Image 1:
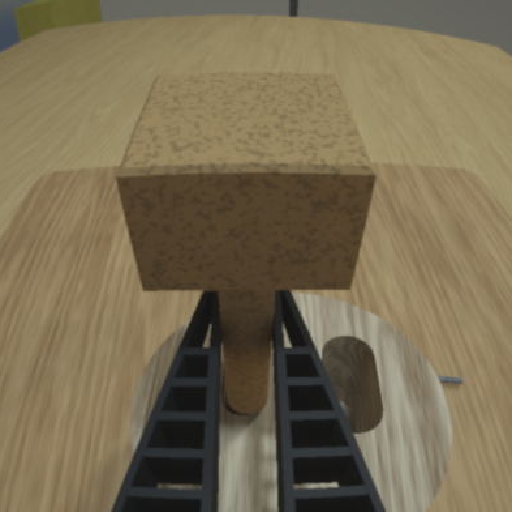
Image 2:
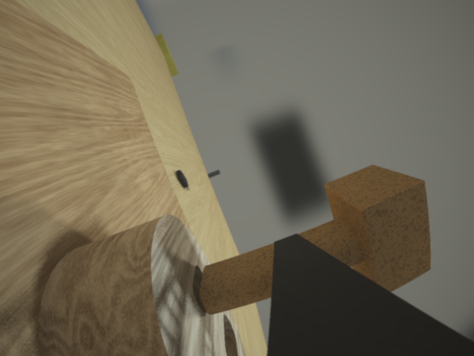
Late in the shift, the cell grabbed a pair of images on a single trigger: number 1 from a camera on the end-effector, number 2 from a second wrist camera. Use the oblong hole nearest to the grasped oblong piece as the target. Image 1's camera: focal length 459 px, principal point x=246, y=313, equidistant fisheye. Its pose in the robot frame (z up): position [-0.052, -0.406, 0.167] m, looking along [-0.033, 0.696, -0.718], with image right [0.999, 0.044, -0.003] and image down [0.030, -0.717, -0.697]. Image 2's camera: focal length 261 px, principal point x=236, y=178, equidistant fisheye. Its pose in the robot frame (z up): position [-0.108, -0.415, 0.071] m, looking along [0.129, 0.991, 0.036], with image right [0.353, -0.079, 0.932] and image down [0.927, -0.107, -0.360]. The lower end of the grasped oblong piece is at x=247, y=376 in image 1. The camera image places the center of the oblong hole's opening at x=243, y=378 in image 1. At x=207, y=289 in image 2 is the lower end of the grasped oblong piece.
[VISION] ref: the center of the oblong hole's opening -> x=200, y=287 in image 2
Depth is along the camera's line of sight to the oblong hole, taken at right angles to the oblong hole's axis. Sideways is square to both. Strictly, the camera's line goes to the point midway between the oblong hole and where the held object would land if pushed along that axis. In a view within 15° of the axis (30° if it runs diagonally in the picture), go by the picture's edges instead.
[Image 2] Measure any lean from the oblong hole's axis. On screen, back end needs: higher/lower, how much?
Higher, 2.6°
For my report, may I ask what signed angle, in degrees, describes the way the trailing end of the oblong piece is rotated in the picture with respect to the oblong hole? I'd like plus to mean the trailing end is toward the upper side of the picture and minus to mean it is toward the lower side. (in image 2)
-2.6°
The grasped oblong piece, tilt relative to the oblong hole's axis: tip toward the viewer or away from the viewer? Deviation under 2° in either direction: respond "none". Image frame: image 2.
Away
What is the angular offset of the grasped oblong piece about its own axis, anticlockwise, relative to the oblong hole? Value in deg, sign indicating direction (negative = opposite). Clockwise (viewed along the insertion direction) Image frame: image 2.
2.7
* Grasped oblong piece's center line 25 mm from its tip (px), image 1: x=246, y=330
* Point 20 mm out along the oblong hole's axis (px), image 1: x=243, y=338
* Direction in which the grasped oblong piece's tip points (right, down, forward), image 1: [0.01, 0.63, 0.78]
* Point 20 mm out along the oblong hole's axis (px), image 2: x=244, y=272
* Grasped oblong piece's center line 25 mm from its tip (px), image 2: x=263, y=271
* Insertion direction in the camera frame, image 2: [-0.93, 0.36, -0.04]
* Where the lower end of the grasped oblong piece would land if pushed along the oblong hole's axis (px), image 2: x=201, y=290
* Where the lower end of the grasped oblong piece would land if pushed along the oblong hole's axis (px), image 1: x=247, y=380
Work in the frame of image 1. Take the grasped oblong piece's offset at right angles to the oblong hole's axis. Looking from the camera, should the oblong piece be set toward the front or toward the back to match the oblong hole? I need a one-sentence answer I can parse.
It should be set toward the back.
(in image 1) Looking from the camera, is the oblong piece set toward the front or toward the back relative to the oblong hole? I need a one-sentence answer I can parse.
It is set toward the front.
